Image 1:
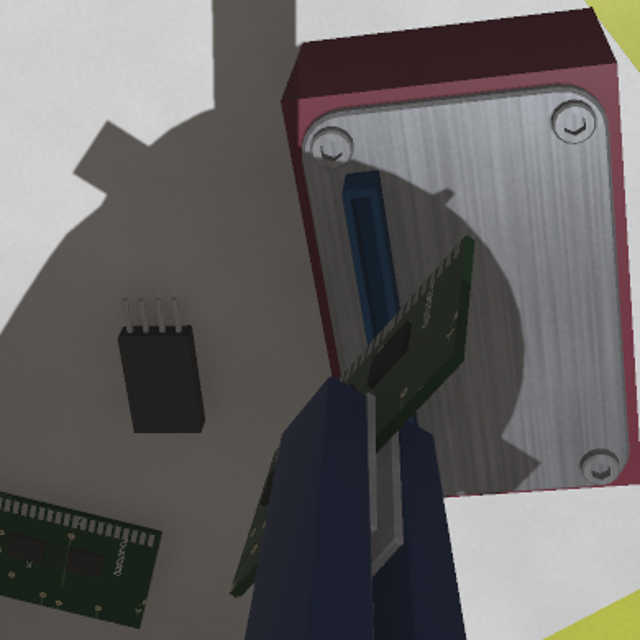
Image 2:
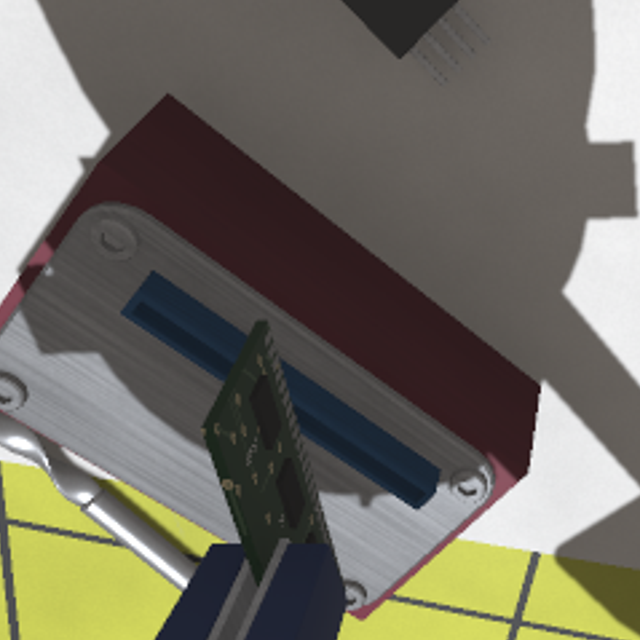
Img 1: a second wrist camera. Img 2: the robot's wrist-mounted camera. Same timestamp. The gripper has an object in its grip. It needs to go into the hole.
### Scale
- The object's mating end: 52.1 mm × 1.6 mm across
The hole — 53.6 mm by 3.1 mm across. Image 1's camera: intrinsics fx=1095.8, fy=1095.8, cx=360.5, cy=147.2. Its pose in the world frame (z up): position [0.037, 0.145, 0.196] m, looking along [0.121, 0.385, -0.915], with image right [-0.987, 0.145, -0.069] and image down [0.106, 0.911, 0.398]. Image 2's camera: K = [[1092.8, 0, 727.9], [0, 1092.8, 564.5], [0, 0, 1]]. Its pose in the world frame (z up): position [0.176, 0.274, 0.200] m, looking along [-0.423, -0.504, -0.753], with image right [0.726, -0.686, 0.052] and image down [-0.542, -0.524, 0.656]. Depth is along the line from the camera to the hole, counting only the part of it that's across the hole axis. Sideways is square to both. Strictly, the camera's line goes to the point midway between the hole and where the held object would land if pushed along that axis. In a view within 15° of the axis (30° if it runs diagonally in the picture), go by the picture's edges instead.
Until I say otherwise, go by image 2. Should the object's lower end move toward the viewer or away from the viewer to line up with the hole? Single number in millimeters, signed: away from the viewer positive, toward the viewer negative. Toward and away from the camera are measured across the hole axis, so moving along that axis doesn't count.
-1

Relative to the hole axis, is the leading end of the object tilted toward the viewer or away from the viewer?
Away

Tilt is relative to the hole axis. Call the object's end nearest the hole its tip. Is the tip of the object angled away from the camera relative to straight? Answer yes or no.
yes

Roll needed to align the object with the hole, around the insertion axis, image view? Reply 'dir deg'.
ccw 43

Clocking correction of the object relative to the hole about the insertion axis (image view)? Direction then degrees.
CCW 43 deg

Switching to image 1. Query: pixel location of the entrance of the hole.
(383, 340)

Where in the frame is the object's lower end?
(369, 351)

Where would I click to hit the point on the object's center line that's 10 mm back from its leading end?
(360, 390)

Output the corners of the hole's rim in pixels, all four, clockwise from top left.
(350, 198), (369, 196), (413, 468), (395, 469)

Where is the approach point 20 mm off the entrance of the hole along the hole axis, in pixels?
(376, 415)

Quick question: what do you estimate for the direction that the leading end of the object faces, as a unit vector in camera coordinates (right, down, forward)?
[0.14, -0.40, 0.91]

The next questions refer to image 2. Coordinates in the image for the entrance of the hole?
(289, 409)

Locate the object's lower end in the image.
(305, 467)

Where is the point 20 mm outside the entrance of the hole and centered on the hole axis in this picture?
(256, 481)

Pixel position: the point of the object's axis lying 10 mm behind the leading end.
(293, 502)

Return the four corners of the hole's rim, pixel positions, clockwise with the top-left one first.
(140, 300), (426, 493), (416, 503), (130, 313)

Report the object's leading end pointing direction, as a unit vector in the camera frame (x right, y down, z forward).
[-0.11, -0.62, 0.78]

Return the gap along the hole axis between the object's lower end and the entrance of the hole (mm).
12

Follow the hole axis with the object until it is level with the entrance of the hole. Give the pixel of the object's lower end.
(322, 427)

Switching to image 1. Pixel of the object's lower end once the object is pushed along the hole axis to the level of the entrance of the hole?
(373, 311)

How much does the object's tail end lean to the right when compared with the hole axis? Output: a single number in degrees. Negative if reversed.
-4
